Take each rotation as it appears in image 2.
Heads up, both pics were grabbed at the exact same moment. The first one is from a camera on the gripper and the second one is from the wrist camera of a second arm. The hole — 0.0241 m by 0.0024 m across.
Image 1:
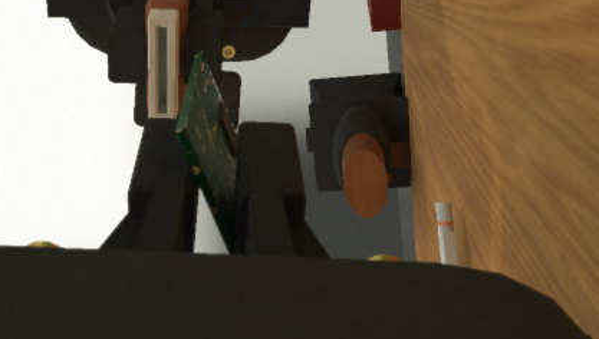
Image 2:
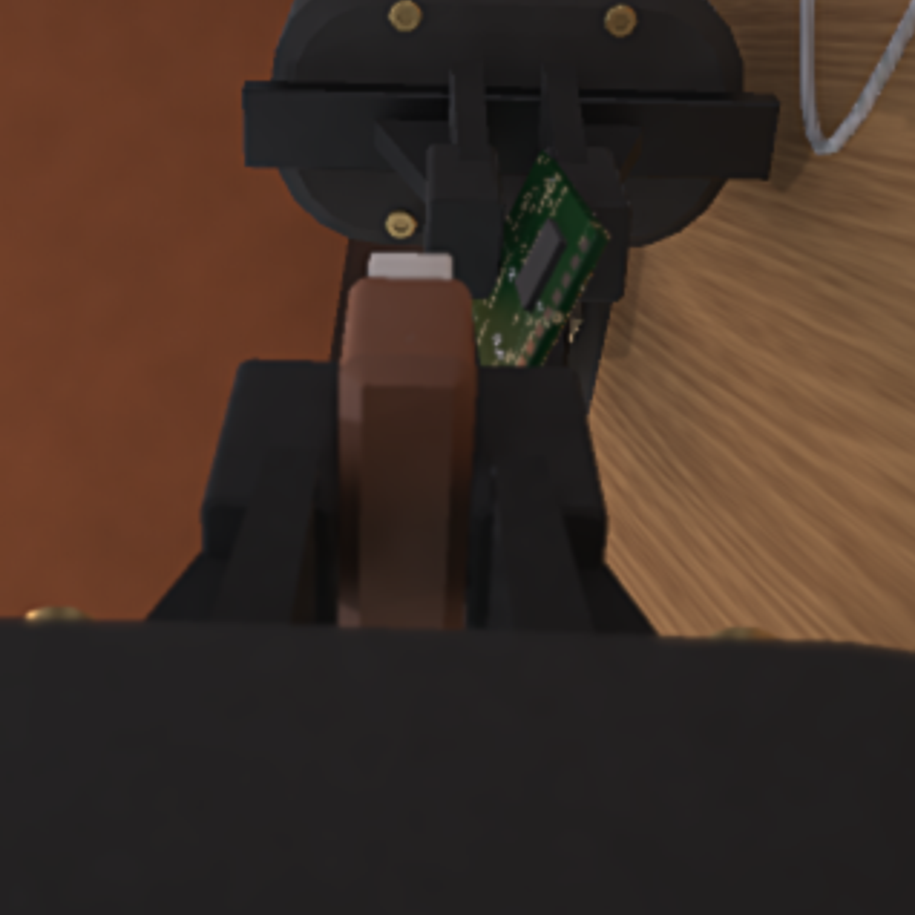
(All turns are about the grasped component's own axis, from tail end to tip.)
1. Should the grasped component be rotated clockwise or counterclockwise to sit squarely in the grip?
counterclockwise
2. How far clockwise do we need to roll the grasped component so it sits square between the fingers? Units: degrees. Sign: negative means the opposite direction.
-24
